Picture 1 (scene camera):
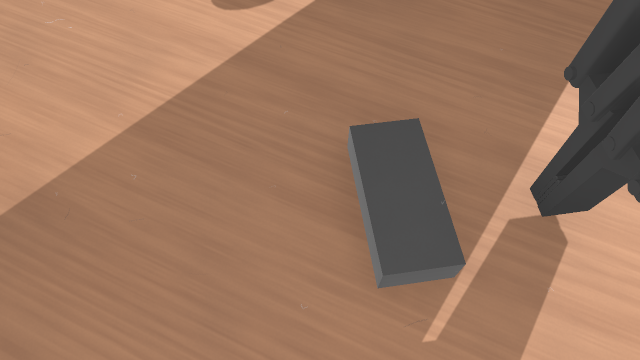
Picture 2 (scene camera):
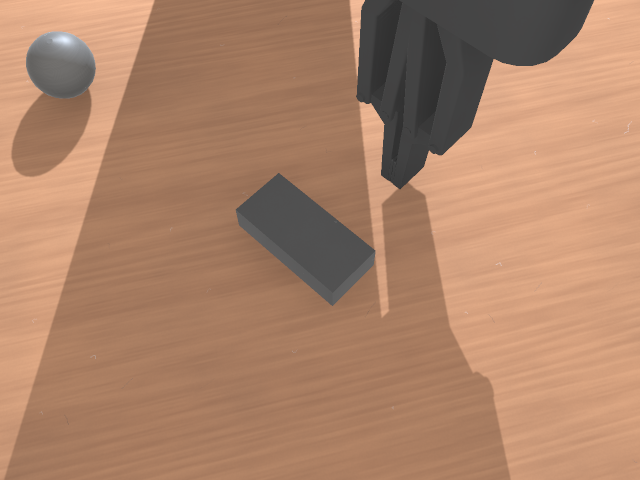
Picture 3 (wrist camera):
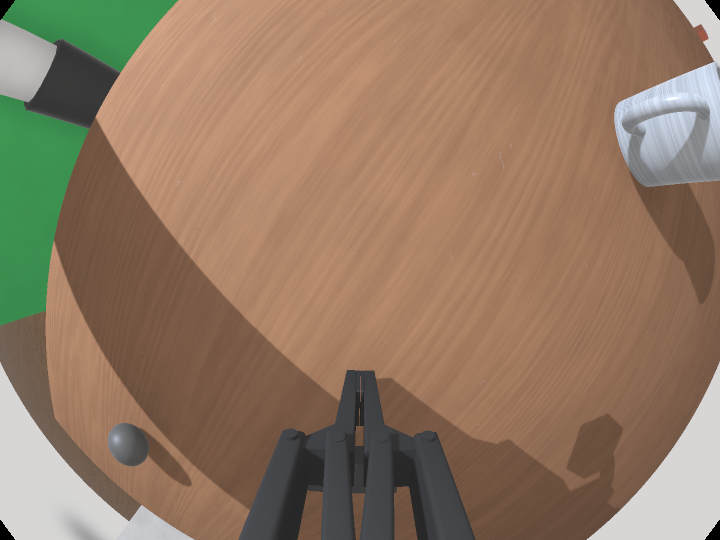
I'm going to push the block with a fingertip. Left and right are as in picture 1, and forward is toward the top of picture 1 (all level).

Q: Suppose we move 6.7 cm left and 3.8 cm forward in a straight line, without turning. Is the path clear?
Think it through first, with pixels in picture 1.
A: Path of the gripper's tip: (558, 199) to (389, 124)
Height above the table: 0.8 cm to 0.8 cm
After 5.0 cm, a finger hits the block at (422, 151).
Answer: No.
